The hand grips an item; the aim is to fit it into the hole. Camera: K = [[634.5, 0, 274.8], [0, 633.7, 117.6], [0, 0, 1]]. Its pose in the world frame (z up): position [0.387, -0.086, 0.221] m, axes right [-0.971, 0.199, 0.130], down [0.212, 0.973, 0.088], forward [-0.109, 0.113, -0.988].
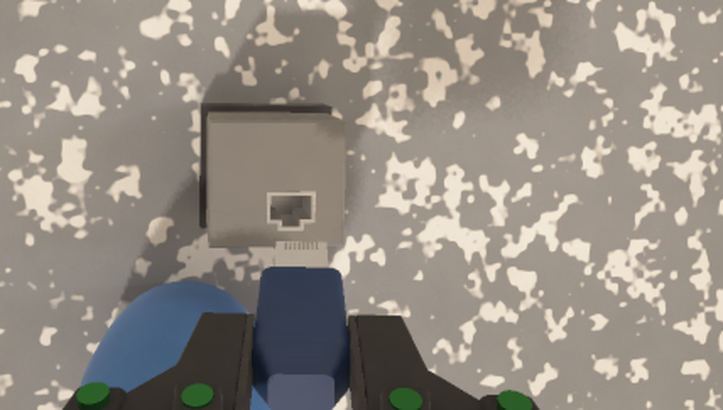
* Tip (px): (301, 253)
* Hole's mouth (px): (291, 207)
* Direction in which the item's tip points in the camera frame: [0.04, -0.30, 0.95]
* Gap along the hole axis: 36.1 mm
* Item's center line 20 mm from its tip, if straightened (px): (318, 283)
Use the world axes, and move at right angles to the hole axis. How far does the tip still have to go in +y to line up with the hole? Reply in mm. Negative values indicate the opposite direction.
-1.7
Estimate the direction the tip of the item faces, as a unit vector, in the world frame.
[-0.21, -0.17, -0.96]
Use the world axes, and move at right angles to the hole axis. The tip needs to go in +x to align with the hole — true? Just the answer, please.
No
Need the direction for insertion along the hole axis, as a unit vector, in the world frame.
[0.00, 0.00, -1.00]
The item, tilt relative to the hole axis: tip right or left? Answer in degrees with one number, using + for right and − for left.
+10
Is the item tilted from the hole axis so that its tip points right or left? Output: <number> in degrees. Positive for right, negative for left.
+10
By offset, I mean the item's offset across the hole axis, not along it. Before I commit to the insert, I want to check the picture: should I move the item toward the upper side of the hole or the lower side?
Move it toward the upper side in the picture.
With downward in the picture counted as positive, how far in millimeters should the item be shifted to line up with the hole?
-2.4 mm
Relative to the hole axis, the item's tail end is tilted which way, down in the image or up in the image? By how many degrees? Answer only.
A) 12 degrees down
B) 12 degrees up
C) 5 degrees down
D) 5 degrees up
A
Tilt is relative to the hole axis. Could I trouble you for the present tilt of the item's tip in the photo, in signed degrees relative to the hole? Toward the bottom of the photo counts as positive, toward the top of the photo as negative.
-12°
